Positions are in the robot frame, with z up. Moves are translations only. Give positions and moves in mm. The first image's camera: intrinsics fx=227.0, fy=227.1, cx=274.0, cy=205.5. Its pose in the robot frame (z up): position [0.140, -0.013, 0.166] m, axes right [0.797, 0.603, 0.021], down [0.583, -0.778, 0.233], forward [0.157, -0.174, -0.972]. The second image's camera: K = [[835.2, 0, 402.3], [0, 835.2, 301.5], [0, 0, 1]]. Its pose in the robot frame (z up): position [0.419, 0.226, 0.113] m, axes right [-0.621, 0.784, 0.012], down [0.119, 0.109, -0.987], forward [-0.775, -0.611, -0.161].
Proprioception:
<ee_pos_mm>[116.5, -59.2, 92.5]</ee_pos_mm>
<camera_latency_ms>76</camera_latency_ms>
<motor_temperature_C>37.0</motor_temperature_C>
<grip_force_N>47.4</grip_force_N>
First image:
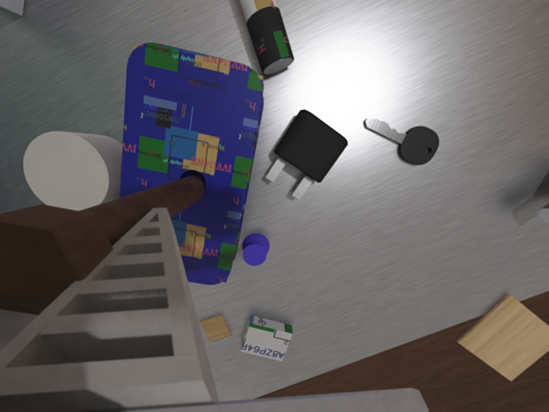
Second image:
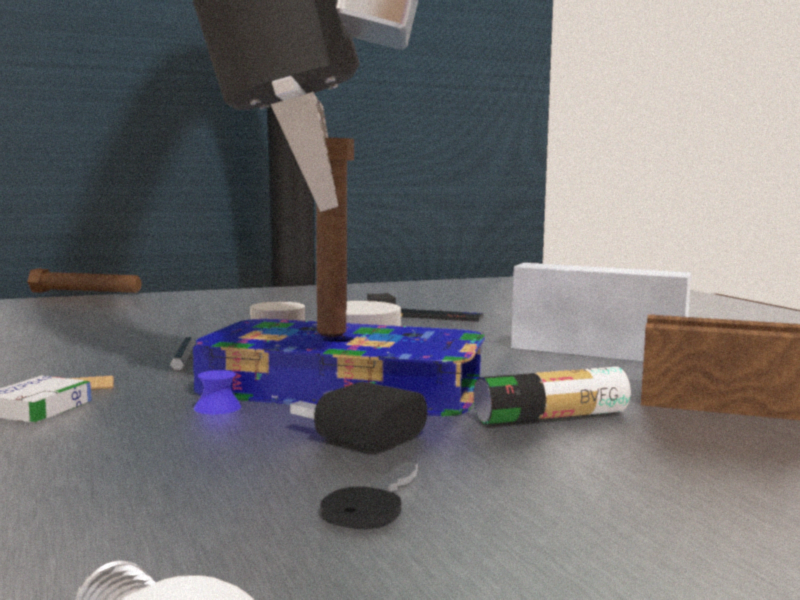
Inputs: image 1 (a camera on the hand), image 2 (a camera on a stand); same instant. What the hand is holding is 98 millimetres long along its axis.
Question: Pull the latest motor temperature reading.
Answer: 37.0 C
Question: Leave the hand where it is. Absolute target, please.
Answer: [116.5, -59.2, 92.5]
